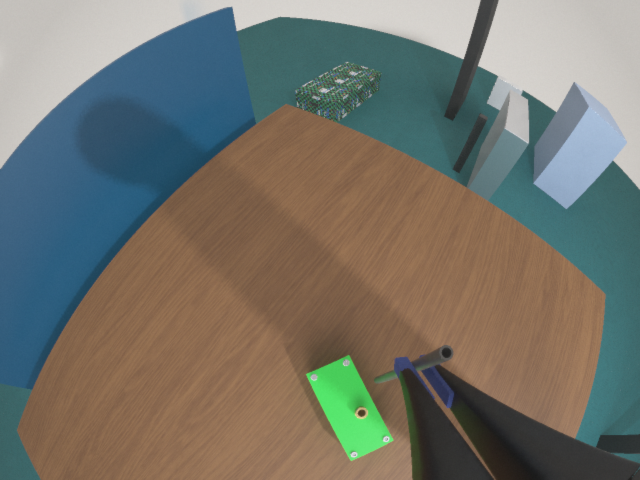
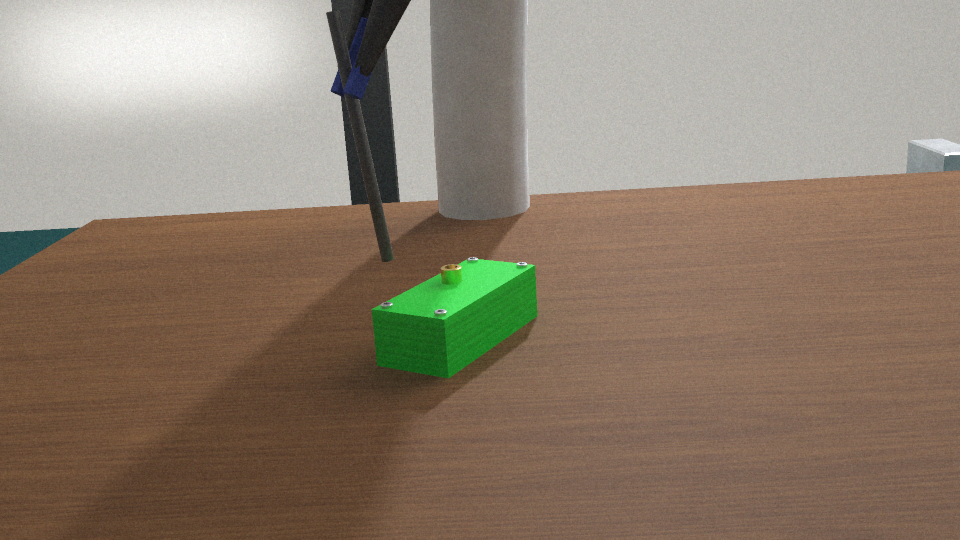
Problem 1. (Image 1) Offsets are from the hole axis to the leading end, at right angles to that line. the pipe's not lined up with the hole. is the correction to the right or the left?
to the left
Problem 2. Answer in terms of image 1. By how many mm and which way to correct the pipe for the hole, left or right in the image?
13 mm left
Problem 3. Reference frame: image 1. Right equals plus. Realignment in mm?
-13 mm
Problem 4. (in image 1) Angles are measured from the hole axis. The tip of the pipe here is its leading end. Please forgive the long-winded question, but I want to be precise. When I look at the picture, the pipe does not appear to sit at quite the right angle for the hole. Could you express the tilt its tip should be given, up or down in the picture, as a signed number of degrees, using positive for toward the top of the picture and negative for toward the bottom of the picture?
+7°
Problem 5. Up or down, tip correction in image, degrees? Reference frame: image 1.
Up 7°
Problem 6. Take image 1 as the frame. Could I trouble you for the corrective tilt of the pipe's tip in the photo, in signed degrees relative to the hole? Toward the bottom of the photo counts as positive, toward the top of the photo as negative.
-7°
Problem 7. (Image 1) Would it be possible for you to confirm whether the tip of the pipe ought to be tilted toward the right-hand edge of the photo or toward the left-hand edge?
It ought to be tilted toward the right-hand edge.
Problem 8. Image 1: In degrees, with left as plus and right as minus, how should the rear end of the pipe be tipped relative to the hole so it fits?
+2°
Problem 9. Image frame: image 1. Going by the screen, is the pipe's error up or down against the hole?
The error is up on the screen.
